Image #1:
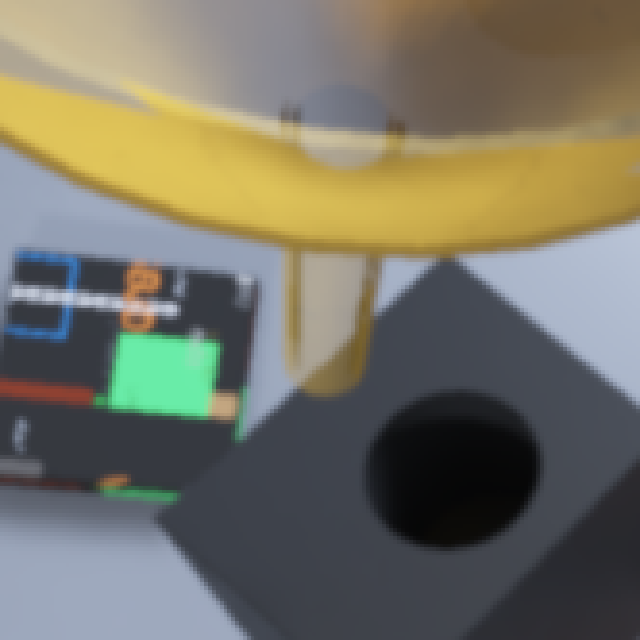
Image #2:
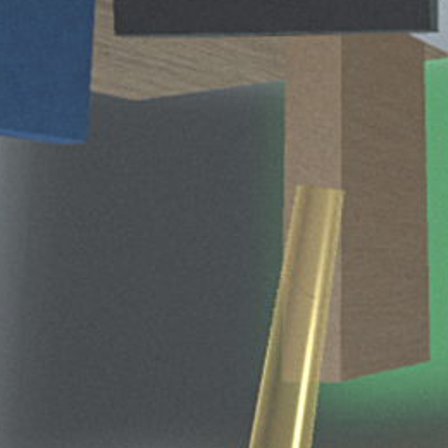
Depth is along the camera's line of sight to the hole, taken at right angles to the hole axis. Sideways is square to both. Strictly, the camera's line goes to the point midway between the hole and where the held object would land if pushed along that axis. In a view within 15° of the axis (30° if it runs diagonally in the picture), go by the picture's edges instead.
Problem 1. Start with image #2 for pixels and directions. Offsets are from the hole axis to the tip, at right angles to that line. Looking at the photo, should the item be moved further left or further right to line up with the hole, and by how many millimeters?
Further left, 5.8 mm
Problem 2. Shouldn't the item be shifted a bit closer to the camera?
Yes
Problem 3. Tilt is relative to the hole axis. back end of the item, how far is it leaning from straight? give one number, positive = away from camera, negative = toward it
-9°
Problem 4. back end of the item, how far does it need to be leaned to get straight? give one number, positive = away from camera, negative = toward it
+9°
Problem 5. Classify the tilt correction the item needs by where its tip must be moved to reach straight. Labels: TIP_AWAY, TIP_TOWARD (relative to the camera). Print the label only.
TIP_TOWARD
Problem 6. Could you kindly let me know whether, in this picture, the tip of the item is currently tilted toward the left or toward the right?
The tip is tilted toward the right.
